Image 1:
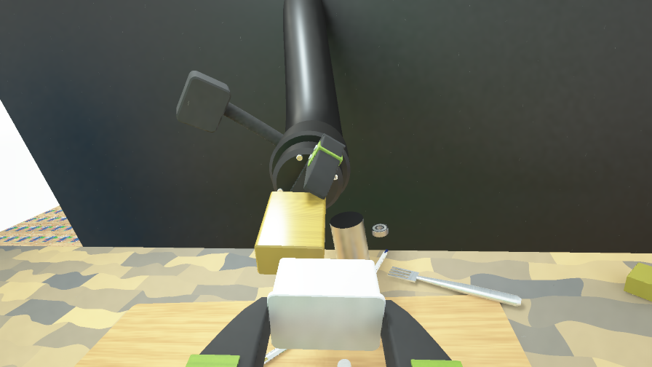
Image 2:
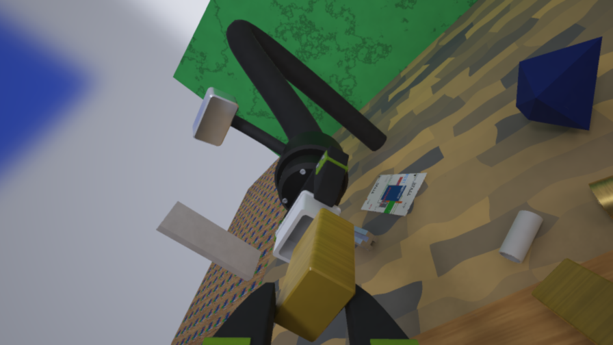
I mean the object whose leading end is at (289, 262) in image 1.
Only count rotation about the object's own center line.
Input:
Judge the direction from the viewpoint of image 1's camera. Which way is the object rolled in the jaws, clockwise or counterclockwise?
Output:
counterclockwise

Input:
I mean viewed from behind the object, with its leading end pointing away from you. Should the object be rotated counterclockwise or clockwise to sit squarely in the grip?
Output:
counterclockwise

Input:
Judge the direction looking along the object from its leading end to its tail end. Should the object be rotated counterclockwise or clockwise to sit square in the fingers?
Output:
clockwise

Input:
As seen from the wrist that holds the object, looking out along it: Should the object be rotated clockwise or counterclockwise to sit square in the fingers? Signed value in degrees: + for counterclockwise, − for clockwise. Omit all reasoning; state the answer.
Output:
29
